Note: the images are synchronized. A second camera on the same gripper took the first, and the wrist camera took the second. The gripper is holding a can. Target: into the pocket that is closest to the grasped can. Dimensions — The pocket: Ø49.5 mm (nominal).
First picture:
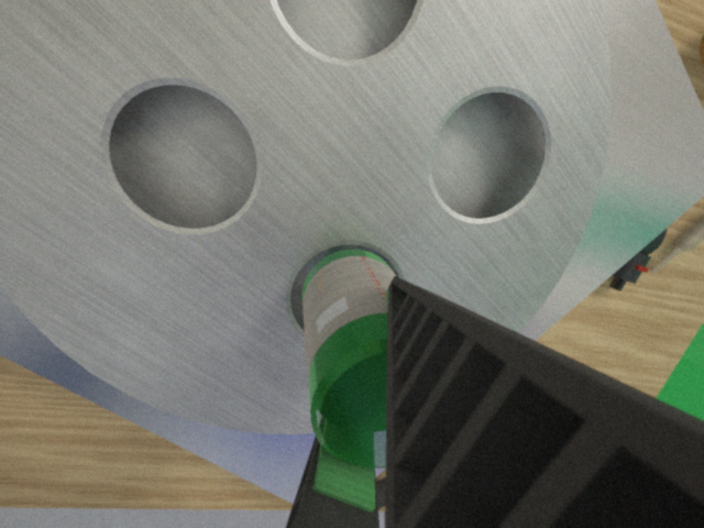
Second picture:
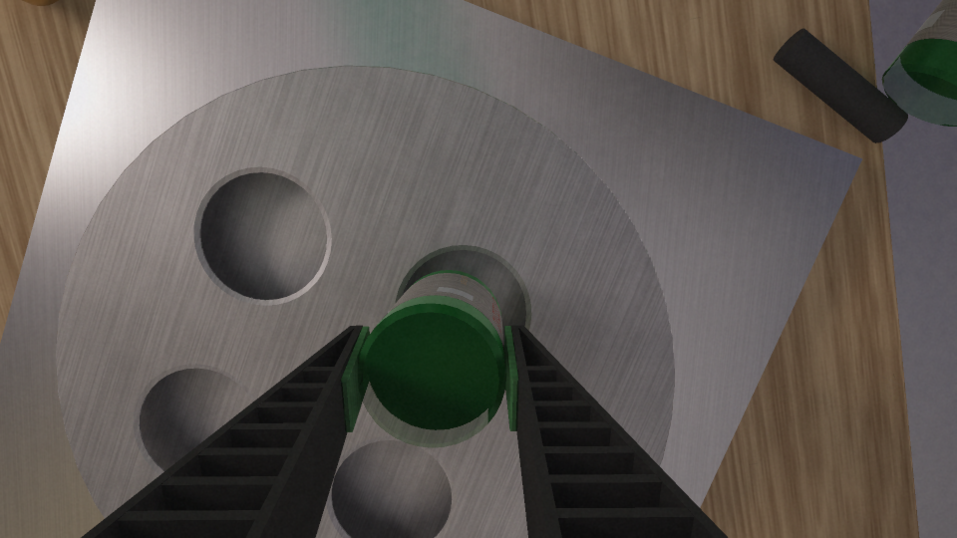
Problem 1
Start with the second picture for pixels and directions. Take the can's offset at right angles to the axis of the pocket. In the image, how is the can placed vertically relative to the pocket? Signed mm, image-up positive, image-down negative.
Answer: -1.9 mm

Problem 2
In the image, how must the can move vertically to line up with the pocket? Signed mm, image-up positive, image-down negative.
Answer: +1.9 mm

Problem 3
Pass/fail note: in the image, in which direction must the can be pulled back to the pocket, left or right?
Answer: Right

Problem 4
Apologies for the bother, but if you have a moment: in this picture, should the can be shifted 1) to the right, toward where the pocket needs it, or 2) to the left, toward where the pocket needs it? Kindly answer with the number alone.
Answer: 1

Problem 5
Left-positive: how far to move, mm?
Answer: -4.8 mm
